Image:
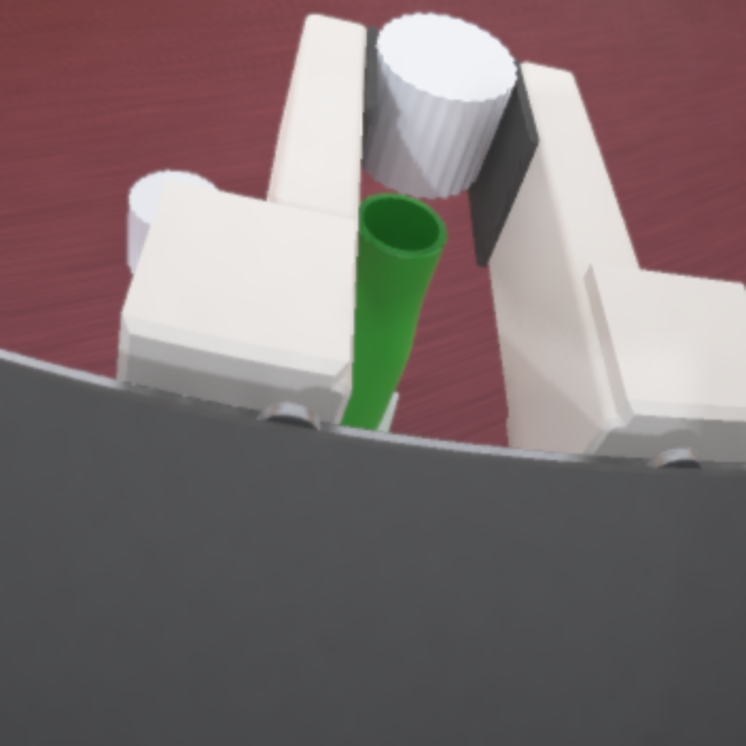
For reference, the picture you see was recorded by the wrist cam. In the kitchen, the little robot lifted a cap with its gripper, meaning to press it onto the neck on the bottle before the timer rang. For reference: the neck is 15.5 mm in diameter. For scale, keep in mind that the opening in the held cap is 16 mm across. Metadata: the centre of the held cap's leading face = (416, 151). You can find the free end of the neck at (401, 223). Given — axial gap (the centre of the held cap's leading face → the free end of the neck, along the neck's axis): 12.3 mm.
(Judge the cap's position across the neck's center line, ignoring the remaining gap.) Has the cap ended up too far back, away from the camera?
Yes
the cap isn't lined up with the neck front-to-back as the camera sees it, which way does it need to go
forward, toward the camera
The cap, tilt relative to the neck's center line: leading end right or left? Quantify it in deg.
0°
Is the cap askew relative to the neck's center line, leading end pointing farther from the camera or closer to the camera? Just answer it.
Farther
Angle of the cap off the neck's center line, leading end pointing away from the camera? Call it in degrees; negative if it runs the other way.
6
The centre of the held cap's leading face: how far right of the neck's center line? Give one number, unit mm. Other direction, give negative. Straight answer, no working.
-1.5
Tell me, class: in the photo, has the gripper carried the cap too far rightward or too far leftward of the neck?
It has carried it too far leftward.
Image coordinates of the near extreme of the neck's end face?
(391, 253)
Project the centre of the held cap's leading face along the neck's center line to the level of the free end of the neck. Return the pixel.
(396, 210)
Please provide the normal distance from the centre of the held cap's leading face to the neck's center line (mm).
3.2 mm
